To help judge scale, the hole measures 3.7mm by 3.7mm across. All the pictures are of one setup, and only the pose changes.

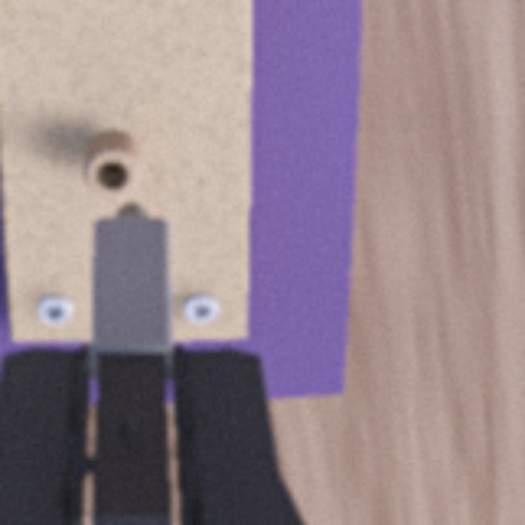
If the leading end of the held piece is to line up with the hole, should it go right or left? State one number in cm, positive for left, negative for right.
0.21
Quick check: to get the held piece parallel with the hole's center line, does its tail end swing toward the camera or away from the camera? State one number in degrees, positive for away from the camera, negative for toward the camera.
0.0
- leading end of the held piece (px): [131, 215]

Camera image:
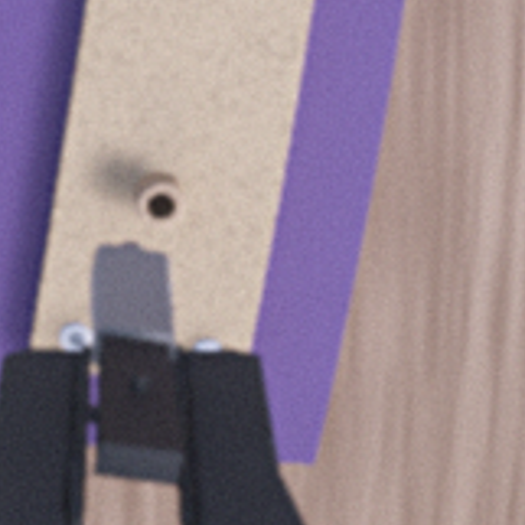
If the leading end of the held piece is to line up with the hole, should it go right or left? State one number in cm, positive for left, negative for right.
-0.43
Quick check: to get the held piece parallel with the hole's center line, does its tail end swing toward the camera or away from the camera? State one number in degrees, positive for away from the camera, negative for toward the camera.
0.4
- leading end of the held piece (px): [129, 254]

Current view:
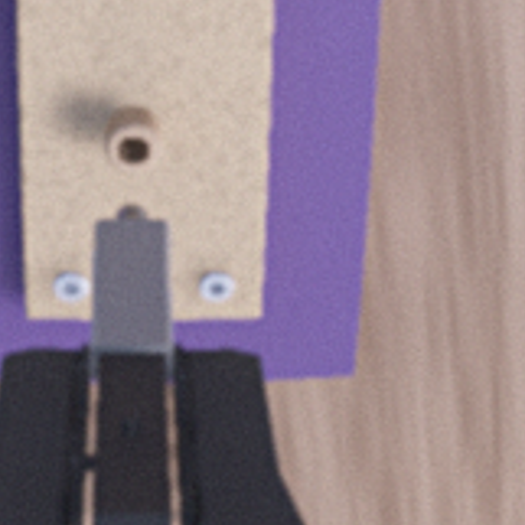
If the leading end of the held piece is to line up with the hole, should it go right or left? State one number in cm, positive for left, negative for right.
-0.02
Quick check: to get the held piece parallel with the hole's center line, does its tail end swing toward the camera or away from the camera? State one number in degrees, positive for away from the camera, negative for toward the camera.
0.1
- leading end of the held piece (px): [131, 216]

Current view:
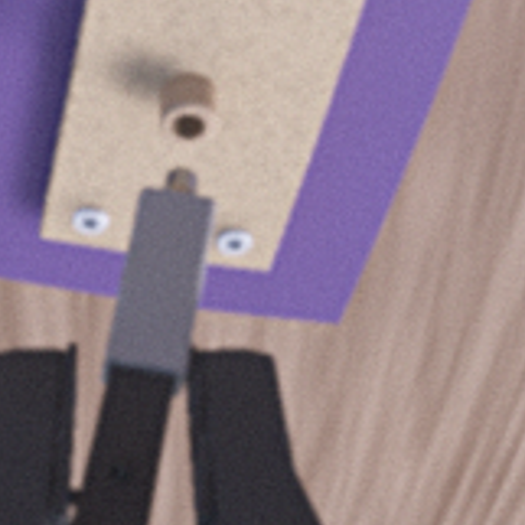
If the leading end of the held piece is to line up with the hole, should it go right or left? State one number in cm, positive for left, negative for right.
-0.05
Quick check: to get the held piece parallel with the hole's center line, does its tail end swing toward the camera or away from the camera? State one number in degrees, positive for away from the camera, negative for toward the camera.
1.1
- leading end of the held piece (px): [182, 178]

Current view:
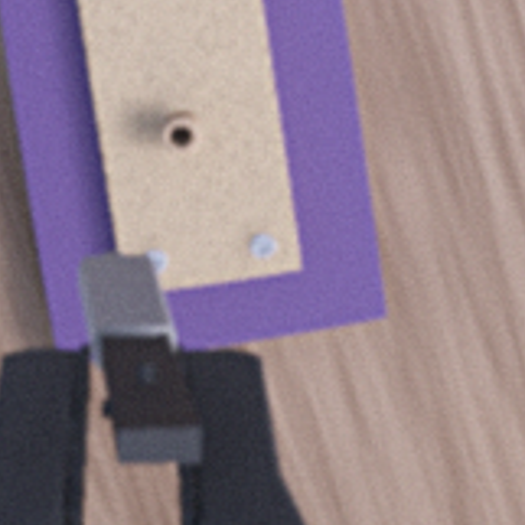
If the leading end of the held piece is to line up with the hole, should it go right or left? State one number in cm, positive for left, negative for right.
-0.73
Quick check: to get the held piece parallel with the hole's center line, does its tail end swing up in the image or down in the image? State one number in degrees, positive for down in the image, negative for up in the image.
2.7
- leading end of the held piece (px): [114, 264]

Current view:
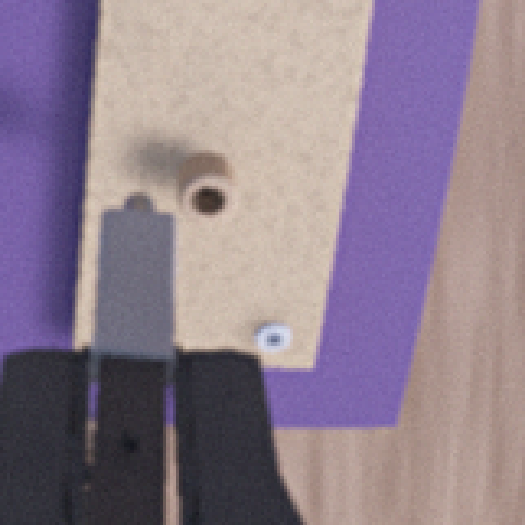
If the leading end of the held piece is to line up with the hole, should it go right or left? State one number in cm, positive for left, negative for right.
-0.72
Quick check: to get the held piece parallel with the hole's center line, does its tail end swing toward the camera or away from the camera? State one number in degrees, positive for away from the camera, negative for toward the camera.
-2.3
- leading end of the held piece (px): [139, 204]

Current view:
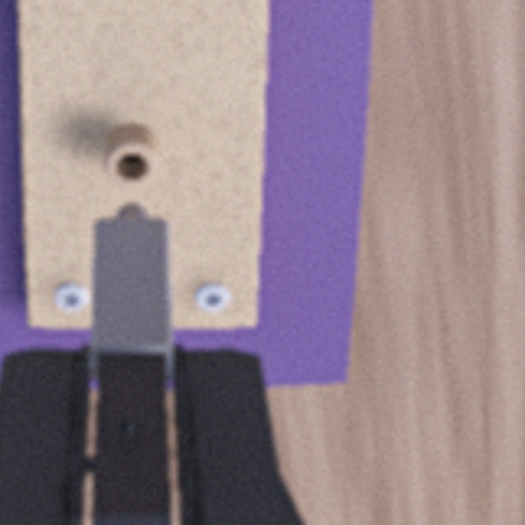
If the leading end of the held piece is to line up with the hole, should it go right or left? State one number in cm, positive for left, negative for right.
0.00
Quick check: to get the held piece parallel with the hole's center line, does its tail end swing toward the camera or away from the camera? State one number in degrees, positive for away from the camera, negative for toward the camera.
0.0
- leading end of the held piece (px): [131, 215]

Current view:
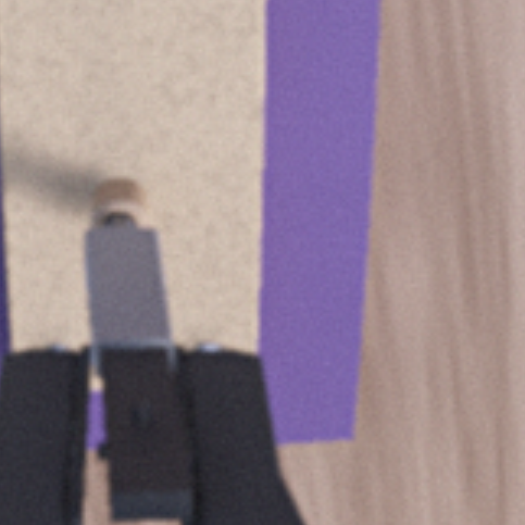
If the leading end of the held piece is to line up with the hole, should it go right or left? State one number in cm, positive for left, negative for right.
0.00
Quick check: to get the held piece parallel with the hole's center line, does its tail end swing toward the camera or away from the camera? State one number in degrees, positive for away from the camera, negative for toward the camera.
4.4
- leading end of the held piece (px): [119, 228]
